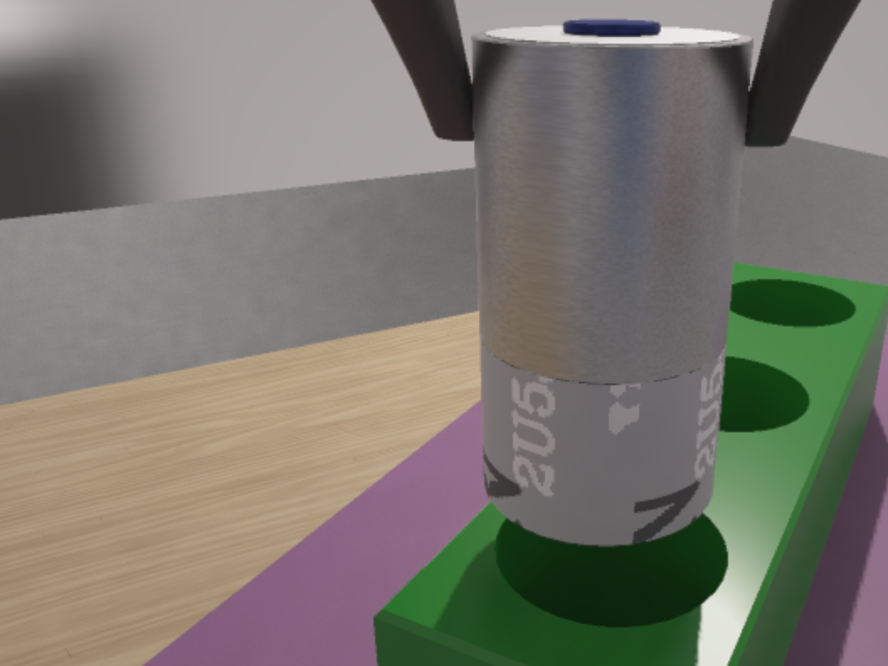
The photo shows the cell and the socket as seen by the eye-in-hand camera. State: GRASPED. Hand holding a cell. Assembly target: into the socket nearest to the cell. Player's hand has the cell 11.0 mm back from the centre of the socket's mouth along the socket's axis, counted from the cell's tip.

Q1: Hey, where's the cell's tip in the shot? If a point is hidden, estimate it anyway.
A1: (598, 476)
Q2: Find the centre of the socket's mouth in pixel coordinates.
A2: (610, 544)
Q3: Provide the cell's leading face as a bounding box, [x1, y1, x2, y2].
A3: [484, 421, 712, 547]
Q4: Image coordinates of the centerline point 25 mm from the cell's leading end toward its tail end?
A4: (602, 316)
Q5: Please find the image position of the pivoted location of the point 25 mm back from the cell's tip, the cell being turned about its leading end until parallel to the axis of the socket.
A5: (602, 316)
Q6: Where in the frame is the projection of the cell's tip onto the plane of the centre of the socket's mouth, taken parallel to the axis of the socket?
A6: (596, 540)
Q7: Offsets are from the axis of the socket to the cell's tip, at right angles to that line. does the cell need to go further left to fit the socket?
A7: no
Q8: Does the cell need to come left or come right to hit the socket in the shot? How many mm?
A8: Right, 2.2 mm
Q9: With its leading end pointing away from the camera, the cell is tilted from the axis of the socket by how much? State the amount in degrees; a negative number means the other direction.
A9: 0
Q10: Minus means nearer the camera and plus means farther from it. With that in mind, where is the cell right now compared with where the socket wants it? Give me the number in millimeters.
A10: +1.0 mm
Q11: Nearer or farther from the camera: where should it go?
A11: nearer
